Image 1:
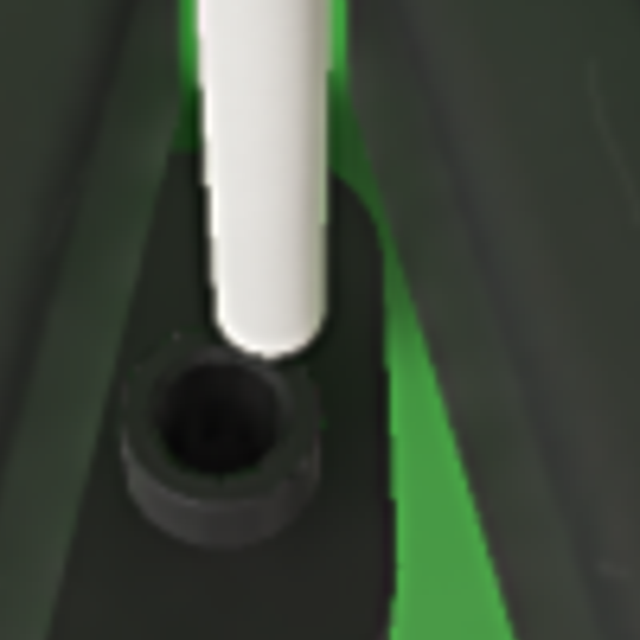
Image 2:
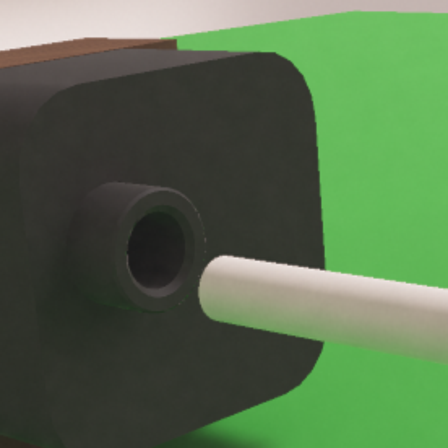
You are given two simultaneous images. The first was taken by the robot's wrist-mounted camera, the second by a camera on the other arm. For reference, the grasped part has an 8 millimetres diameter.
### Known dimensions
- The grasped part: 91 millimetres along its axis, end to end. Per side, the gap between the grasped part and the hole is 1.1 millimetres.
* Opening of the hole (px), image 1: [219, 413]
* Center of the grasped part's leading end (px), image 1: [270, 306]
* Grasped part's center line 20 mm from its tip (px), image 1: [267, 181]
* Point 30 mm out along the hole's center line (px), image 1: [207, 246]
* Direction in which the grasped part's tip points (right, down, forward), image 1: [0.00, 0.64, 0.77]
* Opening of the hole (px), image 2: [161, 251]
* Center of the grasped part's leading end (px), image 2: [222, 288]
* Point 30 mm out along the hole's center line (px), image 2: [332, 277]
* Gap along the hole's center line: 15.7 mm
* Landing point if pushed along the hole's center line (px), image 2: [138, 274]
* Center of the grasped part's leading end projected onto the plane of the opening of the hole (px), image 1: [272, 389]

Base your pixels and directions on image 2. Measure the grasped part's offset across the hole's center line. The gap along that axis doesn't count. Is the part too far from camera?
No

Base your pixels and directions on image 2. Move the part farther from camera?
Yes

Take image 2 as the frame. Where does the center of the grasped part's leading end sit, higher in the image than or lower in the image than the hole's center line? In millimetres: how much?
3.4 mm lower
